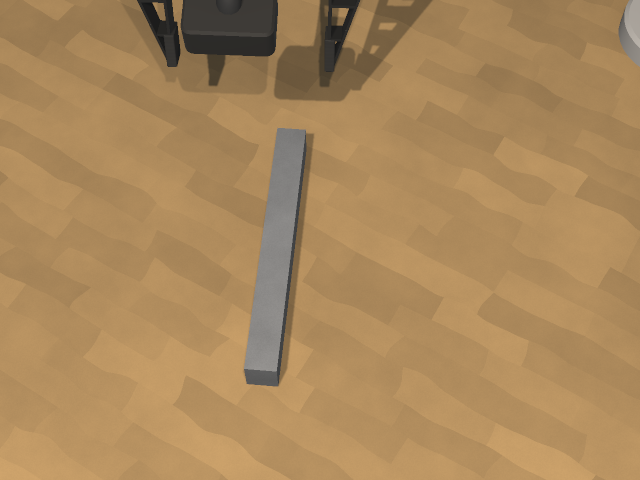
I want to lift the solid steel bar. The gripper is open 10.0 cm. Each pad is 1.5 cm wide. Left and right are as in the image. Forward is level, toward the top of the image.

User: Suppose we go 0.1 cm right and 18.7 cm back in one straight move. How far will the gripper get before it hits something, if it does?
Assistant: All the way
